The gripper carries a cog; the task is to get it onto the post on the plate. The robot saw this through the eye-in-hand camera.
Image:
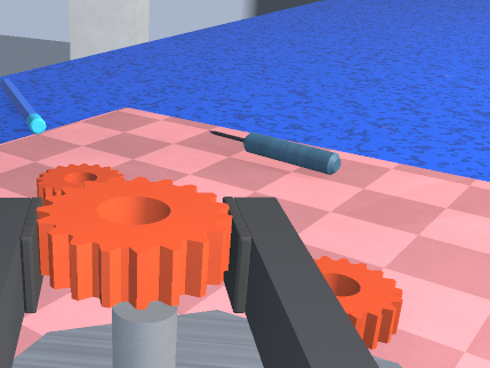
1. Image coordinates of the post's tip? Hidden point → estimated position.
(144, 305)

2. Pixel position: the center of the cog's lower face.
(133, 260)

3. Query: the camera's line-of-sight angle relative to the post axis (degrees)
59

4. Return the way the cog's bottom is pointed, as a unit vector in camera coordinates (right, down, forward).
[0.00, 0.92, 0.40]

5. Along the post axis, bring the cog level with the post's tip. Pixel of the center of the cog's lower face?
(132, 312)

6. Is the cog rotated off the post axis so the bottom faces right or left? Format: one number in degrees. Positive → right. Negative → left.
0

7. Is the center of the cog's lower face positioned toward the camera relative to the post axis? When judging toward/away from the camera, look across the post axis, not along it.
Yes

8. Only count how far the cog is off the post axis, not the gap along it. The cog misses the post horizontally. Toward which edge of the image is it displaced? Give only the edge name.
left
